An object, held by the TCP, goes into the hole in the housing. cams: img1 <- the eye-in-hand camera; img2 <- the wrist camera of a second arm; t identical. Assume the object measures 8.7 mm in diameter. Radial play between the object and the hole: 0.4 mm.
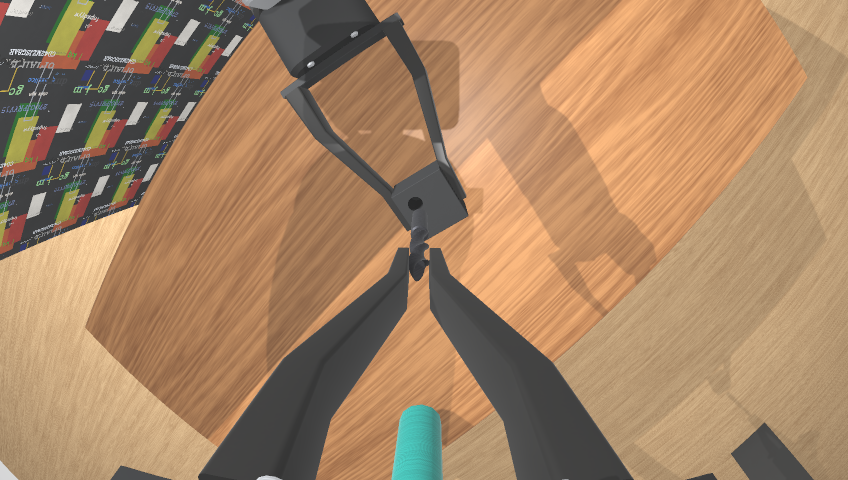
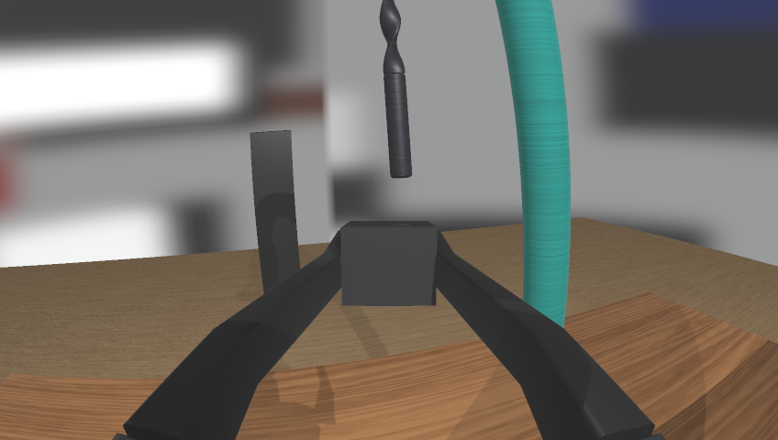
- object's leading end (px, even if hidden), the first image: [419, 215]
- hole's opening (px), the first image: [415, 204]
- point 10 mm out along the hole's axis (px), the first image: [415, 209]
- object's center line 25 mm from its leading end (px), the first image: [419, 226]
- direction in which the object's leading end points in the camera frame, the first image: [-0.01, -0.28, 0.96]
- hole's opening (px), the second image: [406, 224]
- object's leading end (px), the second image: [401, 177]
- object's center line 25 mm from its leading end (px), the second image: [397, 114]
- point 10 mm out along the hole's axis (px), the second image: [406, 199]
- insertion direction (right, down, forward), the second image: [0.00, 1.00, 0.06]
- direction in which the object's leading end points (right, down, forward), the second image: [0.07, 0.99, 0.15]
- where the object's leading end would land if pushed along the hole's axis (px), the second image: [401, 224]
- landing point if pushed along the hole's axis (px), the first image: [420, 205]
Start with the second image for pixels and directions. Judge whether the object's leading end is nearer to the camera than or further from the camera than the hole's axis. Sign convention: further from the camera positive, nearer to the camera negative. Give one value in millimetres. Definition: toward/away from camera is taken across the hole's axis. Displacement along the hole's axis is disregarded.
2.5
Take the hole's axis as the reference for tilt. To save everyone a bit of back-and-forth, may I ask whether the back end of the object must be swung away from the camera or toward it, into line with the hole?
Away
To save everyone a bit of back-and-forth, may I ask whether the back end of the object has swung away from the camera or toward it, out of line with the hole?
Toward
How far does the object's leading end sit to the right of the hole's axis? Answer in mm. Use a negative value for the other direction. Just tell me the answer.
-2.0
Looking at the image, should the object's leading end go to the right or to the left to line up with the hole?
right
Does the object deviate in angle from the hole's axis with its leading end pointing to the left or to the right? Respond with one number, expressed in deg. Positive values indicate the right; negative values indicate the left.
4
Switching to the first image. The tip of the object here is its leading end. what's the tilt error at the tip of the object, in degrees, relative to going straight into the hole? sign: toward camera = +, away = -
-7°
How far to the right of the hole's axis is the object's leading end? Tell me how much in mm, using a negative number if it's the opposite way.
3.0
